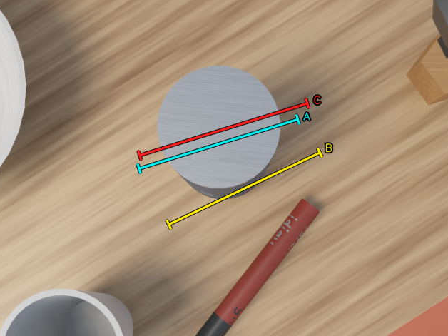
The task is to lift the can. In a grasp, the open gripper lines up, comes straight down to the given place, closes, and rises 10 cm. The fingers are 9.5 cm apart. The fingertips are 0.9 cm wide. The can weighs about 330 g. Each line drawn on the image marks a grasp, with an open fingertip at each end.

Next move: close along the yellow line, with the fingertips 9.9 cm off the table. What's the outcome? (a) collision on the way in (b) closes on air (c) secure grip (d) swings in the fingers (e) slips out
e
